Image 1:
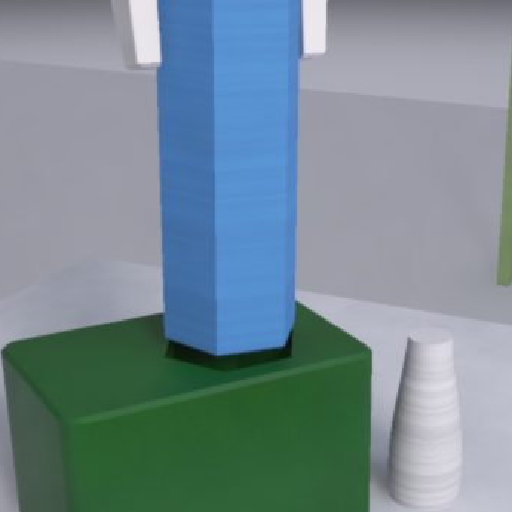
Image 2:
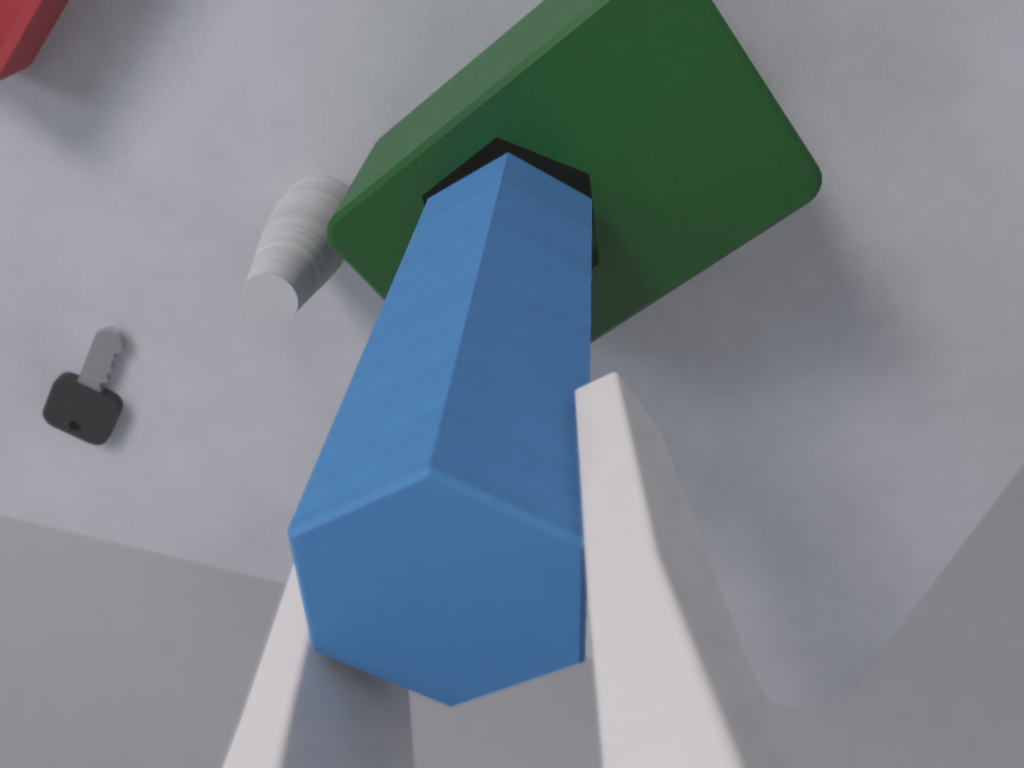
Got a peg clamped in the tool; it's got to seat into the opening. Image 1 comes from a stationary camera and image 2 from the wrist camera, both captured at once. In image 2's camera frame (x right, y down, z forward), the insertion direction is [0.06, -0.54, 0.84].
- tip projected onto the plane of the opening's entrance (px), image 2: (511, 235)
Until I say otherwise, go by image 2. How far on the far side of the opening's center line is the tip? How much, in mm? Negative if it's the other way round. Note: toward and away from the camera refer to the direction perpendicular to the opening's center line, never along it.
1.1
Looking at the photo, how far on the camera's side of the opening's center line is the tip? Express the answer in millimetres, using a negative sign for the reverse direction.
-1.1
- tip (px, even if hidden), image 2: (511, 241)
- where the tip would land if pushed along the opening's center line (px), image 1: (231, 341)
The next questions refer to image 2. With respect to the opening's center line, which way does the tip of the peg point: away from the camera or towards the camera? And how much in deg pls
1° towards
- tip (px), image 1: (231, 330)
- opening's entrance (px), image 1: (230, 342)
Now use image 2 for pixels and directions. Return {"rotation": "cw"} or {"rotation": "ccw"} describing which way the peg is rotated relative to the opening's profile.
{"rotation": "cw"}
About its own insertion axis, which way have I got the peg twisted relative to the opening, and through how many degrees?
Clockwise, through 7 degrees.
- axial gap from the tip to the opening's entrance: 3.1 mm
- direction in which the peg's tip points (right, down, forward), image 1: [-0.03, 0.92, 0.40]
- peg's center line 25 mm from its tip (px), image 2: (500, 297)
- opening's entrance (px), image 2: (512, 230)
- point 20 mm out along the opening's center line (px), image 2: (506, 272)
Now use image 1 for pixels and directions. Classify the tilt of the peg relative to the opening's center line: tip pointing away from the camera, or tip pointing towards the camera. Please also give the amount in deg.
0°
